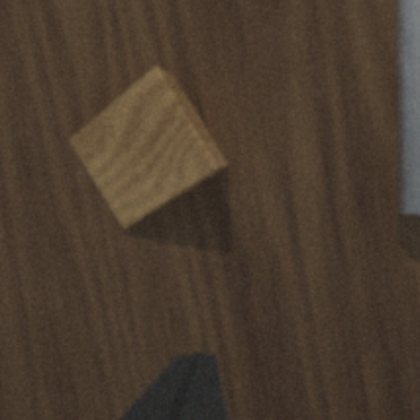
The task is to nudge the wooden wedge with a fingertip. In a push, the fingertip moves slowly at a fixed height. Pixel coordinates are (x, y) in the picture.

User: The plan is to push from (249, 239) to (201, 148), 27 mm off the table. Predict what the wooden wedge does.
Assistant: It slides, and turns counterclockwise by about 15° (seen from above).
